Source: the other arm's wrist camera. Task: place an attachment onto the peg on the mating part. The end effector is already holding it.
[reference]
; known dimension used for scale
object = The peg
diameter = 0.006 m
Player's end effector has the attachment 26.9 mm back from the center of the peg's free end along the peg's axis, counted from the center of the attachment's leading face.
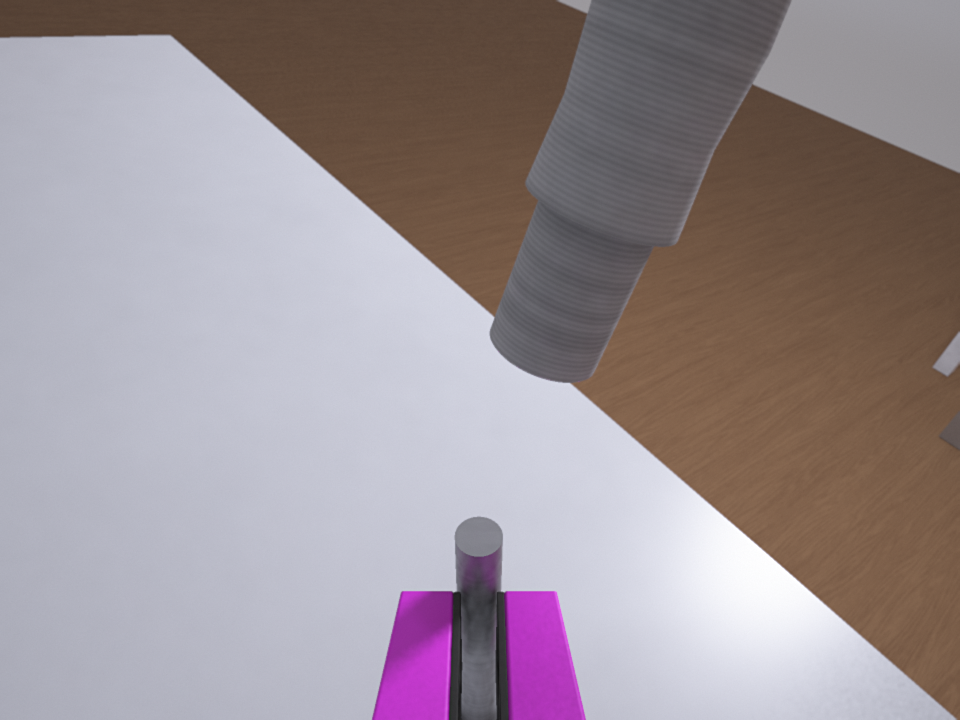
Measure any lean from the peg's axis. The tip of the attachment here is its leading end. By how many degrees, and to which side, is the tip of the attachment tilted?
17° to the left

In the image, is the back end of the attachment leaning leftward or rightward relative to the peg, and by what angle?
Rightward, 17°

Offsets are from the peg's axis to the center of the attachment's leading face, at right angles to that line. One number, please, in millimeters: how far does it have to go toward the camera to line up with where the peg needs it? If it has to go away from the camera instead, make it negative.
+3.0 mm

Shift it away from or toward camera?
Toward

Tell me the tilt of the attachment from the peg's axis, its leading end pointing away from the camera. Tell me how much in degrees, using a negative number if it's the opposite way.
-9

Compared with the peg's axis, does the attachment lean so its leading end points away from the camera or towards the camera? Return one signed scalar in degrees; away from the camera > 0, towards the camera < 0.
-9

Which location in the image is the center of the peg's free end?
(478, 536)

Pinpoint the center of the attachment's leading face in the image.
(541, 351)

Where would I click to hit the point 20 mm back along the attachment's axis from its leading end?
(620, 165)

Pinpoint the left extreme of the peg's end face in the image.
(454, 534)

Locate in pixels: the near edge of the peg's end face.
(477, 556)

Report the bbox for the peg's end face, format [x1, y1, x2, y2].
[454, 516, 502, 556]

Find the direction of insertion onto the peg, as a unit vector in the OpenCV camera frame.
[0.00, 0.79, 0.61]

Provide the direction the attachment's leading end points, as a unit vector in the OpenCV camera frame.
[-0.31, 0.82, 0.48]

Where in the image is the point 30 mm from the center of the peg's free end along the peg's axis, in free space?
(478, 342)

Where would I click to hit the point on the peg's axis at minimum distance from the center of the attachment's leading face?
(478, 367)

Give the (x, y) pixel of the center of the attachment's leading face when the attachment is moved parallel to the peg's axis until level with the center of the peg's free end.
(529, 519)

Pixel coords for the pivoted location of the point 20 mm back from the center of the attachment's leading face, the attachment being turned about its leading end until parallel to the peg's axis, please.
(554, 164)
